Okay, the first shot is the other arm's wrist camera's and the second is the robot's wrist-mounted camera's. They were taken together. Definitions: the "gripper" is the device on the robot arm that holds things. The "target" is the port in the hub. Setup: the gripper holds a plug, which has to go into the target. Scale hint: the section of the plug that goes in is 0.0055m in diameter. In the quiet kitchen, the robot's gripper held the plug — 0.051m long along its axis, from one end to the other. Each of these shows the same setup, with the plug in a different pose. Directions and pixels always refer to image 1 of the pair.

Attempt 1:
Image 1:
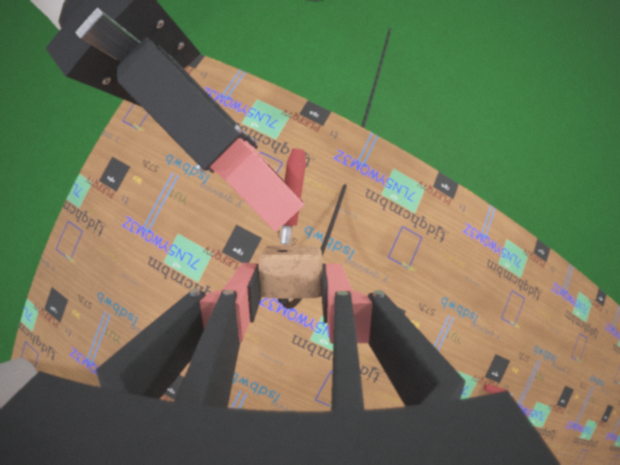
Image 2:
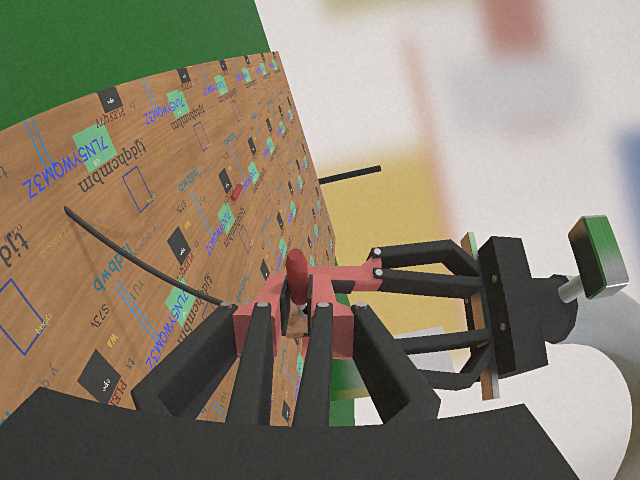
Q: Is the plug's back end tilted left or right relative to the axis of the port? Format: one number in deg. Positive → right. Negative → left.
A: 8
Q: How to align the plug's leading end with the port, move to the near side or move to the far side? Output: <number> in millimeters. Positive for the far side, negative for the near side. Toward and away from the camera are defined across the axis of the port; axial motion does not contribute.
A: -4

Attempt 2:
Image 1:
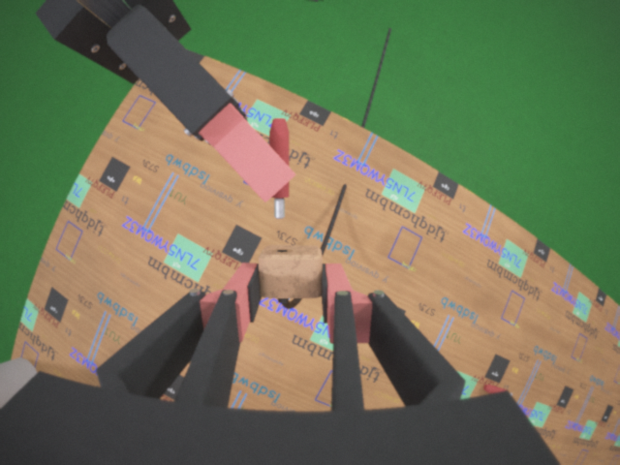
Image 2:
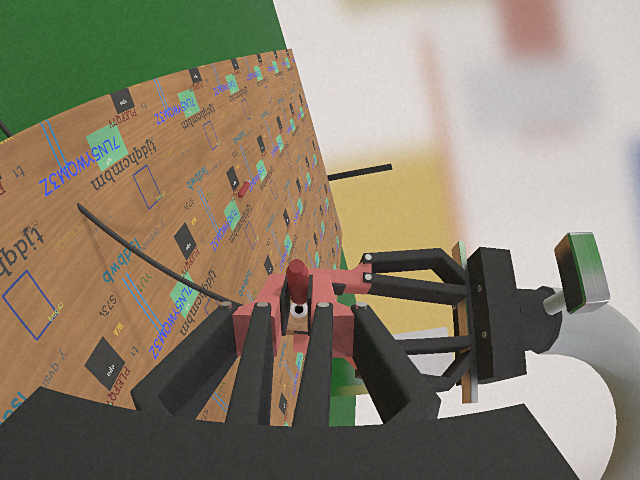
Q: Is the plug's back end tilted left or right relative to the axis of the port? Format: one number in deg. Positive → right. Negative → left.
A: 0
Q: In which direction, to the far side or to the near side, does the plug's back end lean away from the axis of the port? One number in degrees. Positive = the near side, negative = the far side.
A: 1
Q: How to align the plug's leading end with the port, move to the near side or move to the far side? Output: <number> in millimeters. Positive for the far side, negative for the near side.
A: 2
